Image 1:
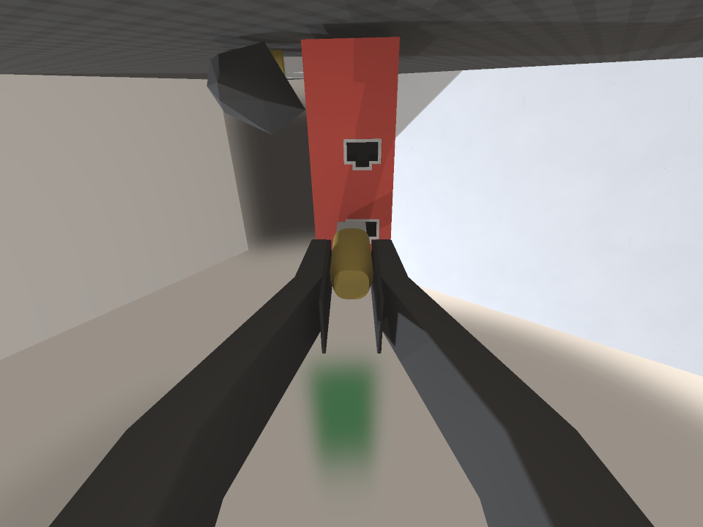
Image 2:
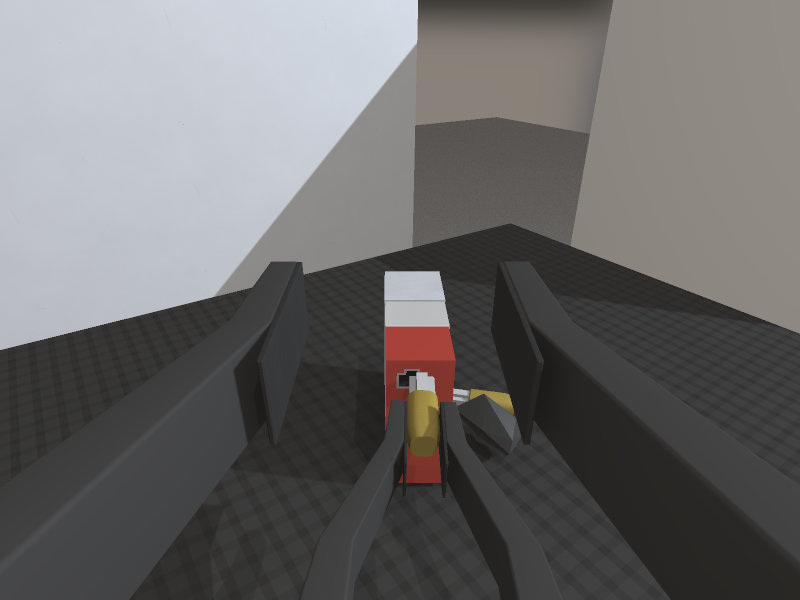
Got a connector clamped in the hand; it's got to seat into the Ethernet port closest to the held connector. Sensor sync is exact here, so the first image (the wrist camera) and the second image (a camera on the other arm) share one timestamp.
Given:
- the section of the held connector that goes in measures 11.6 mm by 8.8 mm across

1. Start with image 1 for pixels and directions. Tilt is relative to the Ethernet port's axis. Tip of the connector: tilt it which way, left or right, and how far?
2° to the right

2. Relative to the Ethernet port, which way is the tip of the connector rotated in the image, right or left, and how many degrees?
Left, 2 degrees

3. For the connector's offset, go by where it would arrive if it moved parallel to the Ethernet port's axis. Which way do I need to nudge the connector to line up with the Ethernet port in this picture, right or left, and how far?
Right, 5 mm

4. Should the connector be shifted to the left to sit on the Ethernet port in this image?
No
